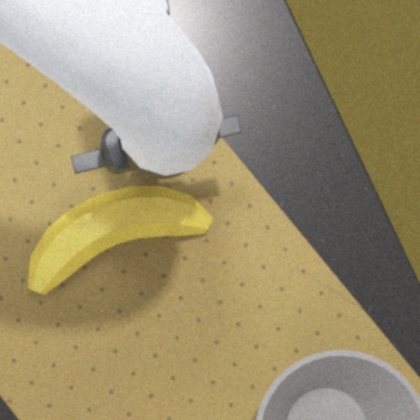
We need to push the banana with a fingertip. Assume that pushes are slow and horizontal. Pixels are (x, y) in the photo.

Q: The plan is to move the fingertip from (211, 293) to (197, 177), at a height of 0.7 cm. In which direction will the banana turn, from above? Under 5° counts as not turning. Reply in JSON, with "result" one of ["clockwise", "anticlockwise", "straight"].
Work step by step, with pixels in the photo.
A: In the photo, it goes mostly up.
The center of mass is at (111, 227).
The push's line passes right of the center of mass.
Pushing up, right of the center of mass, turns it counterclockwise.
Answer: {"result": "anticlockwise"}
